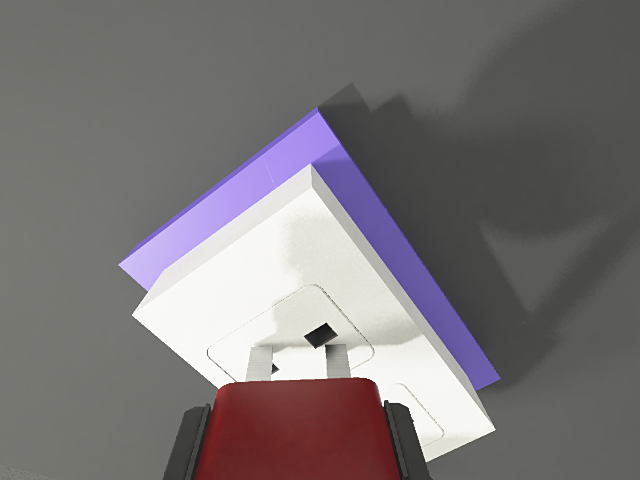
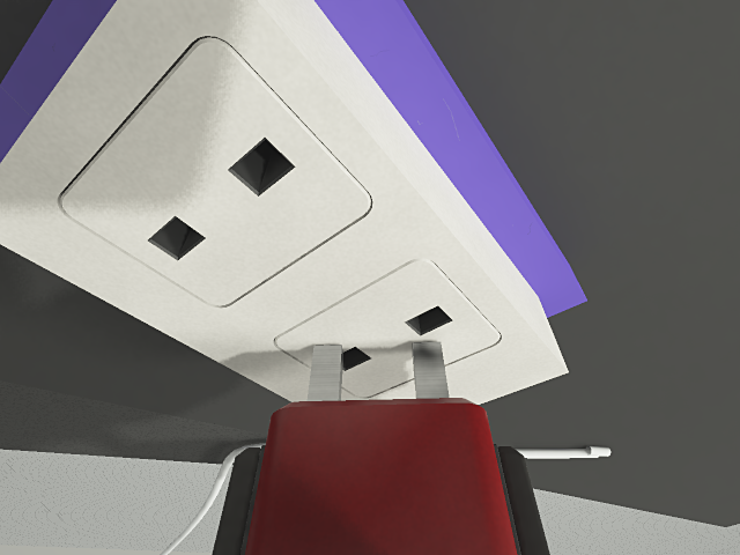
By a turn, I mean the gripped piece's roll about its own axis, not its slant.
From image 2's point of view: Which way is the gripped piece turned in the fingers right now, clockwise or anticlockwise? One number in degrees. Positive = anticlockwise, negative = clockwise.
1.9
